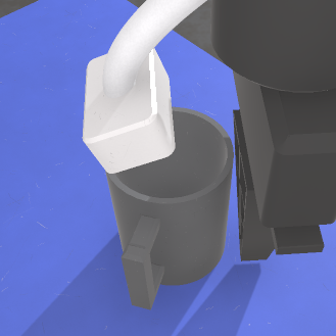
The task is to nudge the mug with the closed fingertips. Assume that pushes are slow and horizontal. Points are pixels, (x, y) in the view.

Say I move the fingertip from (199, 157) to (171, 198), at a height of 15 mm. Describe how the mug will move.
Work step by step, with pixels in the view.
In the view, it goes mostly down.
The center of mass is at (168, 214). Projected to the push's height, it's at (170, 235).
The push's line passes left of the center of mass.
Pushing down, left of the center of mass, turns it counterclockwise.
Answer: It slides, and turns counterclockwise by about 20° (seen from above).
